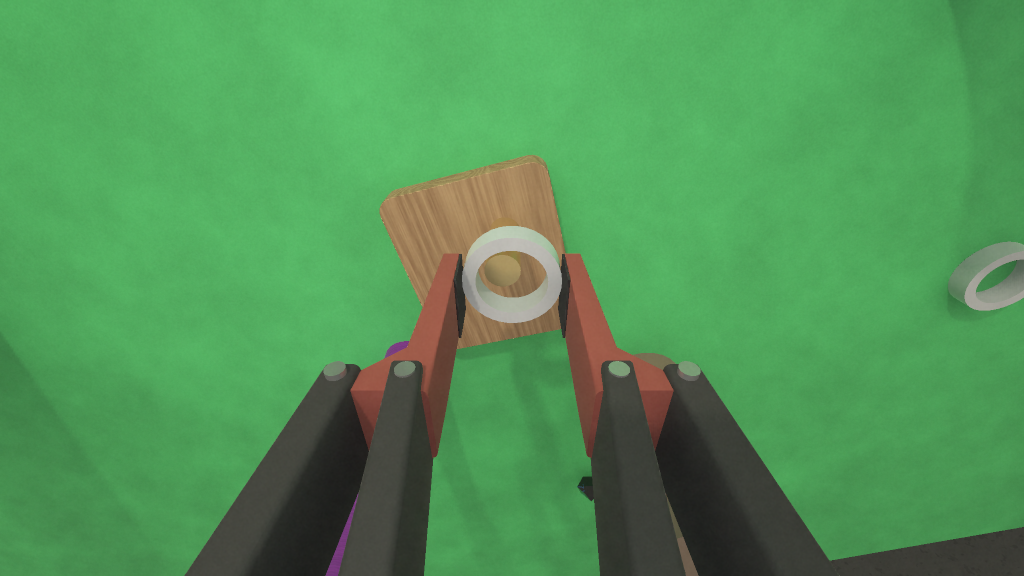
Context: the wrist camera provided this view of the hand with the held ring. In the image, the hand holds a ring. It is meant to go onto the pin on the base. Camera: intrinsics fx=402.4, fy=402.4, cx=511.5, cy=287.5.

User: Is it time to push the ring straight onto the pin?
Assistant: Yes. It's lined up and straight, so slide it straight on.
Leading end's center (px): (512, 269)
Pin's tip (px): (502, 271)
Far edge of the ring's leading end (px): (510, 307)
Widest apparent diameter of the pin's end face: 36 px
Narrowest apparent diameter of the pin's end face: 31 px
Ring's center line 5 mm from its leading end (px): (512, 276)
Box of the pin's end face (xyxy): [484, 255, 520, 286]
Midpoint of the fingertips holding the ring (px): (512, 282)
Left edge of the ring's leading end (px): (465, 266)
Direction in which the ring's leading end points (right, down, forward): [0.03, -0.54, 0.84]
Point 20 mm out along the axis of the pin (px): (500, 301)
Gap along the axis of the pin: 4.3 mm
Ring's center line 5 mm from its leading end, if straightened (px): (512, 276)
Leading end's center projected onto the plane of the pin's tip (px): (512, 263)
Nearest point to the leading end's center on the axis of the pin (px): (502, 276)
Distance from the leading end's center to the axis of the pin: 5.0 mm
